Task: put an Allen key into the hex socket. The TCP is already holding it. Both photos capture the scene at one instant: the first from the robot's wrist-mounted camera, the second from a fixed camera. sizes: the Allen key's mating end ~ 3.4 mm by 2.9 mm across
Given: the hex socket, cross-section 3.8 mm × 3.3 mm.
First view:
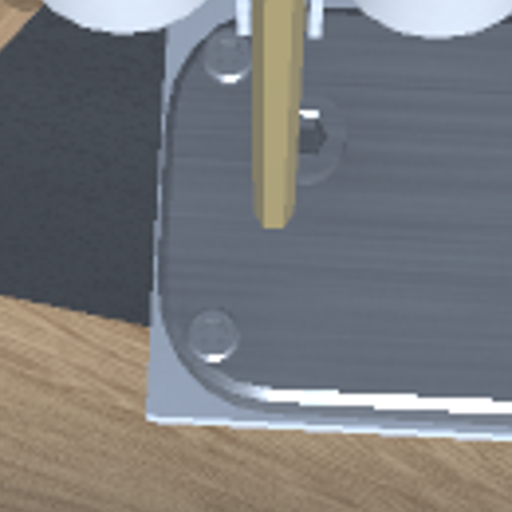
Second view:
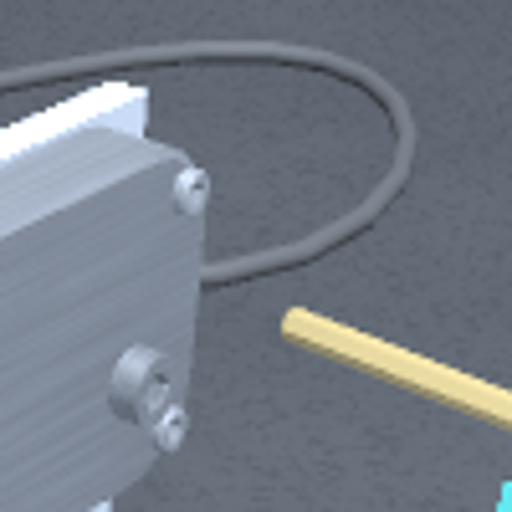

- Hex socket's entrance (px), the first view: (304, 132)
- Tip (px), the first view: (273, 211)
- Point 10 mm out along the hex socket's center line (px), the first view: (307, 98)
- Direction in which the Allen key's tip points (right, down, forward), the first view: [0.00, 0.11, 0.99]
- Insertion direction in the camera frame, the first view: [0.01, 0.03, 1.00]
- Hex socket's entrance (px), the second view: (157, 391)
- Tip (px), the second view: (288, 322)
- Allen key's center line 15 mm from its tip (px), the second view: (423, 377)
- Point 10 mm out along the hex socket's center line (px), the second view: (245, 420)
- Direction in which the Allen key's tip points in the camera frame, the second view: [-0.83, -0.34, 0.43]
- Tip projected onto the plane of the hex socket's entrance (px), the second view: (179, 287)
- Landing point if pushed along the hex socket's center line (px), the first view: (273, 246)
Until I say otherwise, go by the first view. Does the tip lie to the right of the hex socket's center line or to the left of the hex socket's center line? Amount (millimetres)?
Left, 2.8 mm
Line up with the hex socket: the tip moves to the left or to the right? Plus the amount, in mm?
Right, 2.8 mm
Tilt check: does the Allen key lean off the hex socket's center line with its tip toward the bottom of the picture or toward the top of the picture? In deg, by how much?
Down, 4 degrees
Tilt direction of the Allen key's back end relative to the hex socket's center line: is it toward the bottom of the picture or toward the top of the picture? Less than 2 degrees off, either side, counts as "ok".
Up
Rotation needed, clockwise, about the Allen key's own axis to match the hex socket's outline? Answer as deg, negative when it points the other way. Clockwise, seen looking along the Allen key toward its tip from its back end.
2
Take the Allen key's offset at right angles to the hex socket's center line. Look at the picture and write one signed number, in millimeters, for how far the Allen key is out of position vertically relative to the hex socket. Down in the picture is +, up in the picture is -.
+10.1 mm
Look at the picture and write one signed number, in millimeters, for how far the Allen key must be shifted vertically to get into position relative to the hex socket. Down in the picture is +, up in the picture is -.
-10.1 mm
